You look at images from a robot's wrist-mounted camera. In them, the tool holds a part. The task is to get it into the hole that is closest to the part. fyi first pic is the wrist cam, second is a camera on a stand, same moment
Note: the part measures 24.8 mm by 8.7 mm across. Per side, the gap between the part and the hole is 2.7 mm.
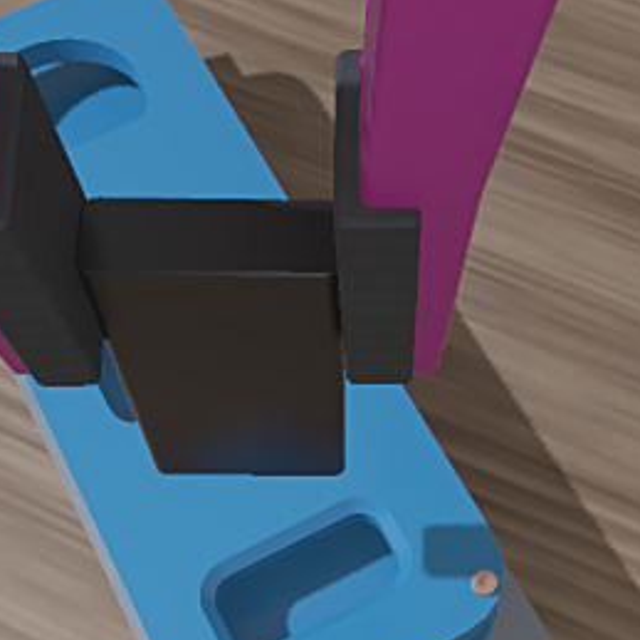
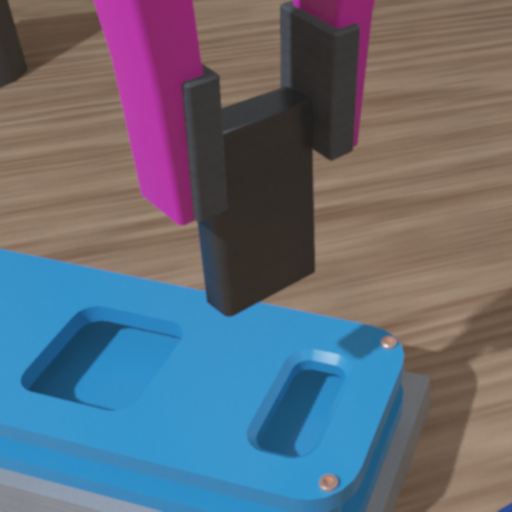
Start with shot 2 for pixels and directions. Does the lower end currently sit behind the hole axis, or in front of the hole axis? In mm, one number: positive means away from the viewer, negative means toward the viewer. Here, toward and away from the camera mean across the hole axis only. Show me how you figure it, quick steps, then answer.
Shot 2: lower end at [262, 285], hole at [301, 400]
Shot 1: lower end at [251, 446], hole at [306, 577]
Let g be the gap along the axis, d the offset away from shot 2's camera, and s the offset to the right in shot 2
s ≈ -5.9 mm
In shot 2 it looks 25.6 mm out along the axis: 0.67 g + 0.75 d + 0.02 s = 25.6
In shot 1 it looks -1.5 mm across the axis (right is positive): 0.8 d + 0.6 s = -1.5
Solving: g = 35.5 mm, d = 2.6 mm
Final answer: +2.6

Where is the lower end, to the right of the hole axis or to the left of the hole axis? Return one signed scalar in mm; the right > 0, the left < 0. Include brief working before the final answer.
Lower end at [262, 285], hole at [301, 400]
Gap along the axis ≈ 35.8 mm
Pushed straight in, it lands at [277, 395]
Its miss has a component of 24.3 px to the left
Scale that way ≈ 4.14 px/mm
Offset = 24.3 / 4.14 = 5.9 mm
Final answer: -5.9

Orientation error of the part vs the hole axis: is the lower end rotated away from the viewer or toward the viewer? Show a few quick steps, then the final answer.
If it were straight, the part would be seen about 50° from end-on
It's seen about 53° from end-on
Its tail end leans 53 - 50 = 3° away from the viewer, so its lower end points toward the viewer
Final answer: toward

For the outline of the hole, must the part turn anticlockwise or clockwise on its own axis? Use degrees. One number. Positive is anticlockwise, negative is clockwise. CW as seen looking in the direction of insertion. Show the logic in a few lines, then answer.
Across its lower end, its midline runs from [215, 310] to [305, 263]
Matched to the hole, that would run from [238, 320] to [284, 254]
So it's rolled about 28° clockwise
Final answer: +28

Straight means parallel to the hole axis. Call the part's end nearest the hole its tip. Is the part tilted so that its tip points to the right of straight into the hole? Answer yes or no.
no
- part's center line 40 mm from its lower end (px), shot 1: [213, 250]
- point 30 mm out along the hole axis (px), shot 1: [281, 501]
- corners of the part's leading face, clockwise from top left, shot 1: [159, 415], [346, 417], [345, 477], [154, 475]
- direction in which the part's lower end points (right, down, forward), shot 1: [-0.02, 0.34, 0.94]
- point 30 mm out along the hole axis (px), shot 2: [292, 309]
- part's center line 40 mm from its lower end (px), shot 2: [251, 120]
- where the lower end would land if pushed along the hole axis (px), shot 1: [286, 546]
